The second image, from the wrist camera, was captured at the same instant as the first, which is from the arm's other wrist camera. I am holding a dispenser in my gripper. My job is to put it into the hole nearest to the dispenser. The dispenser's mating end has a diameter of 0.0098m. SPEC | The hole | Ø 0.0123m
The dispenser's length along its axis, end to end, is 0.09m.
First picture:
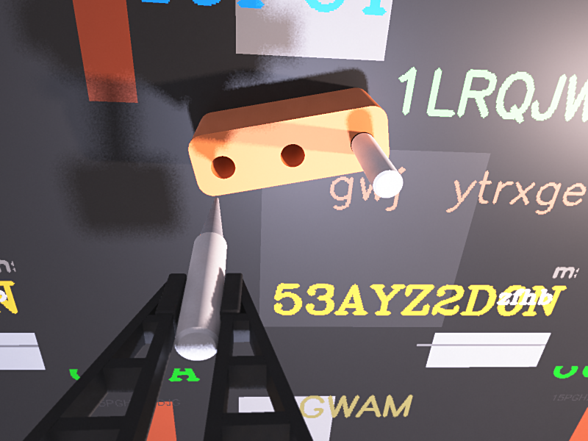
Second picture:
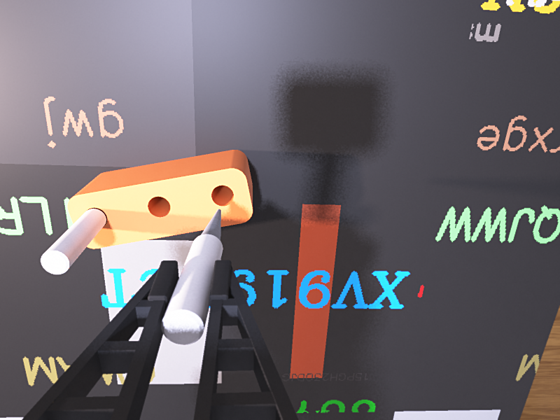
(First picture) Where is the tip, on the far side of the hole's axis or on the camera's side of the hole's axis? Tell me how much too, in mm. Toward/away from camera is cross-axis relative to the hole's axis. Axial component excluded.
3.3 mm to the far side

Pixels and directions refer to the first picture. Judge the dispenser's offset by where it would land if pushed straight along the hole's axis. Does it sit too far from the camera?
Yes.

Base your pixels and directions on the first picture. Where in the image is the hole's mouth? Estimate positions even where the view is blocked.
(223, 167)

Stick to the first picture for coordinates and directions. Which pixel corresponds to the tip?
(216, 199)

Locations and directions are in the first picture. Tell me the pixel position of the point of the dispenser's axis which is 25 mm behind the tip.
(212, 226)

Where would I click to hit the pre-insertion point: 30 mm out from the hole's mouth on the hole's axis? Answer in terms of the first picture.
(217, 192)

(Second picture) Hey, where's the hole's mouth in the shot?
(222, 195)

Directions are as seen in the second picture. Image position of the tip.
(219, 210)

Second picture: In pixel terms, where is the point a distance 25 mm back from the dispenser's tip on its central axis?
(212, 232)

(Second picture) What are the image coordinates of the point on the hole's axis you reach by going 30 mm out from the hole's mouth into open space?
(218, 216)

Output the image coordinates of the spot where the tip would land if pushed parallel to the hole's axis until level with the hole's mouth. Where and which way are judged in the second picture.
(223, 190)

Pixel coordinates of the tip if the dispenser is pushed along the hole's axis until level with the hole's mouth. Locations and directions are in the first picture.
(222, 173)
